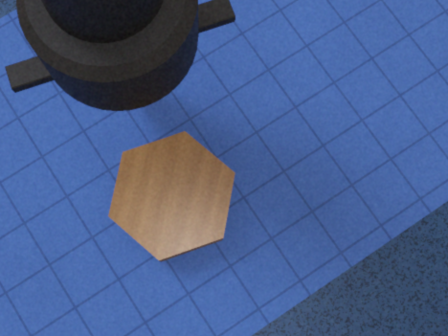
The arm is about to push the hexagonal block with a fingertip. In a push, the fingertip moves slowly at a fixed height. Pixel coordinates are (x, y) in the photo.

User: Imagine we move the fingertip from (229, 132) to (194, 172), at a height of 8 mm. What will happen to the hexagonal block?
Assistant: It slides along with almost no turn.
